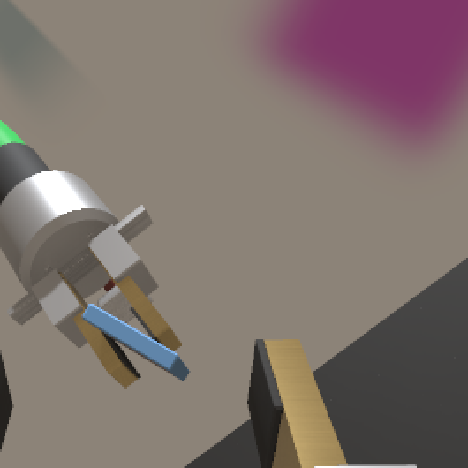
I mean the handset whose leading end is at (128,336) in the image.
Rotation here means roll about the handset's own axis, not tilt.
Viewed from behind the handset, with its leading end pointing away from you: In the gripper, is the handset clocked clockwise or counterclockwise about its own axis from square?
clockwise

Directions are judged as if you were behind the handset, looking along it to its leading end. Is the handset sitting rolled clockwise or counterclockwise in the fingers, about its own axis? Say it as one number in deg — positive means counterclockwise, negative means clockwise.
-22

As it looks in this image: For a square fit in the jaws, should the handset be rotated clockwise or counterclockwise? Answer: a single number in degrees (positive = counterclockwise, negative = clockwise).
-22

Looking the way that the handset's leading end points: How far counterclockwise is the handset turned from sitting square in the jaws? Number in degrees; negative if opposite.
-22
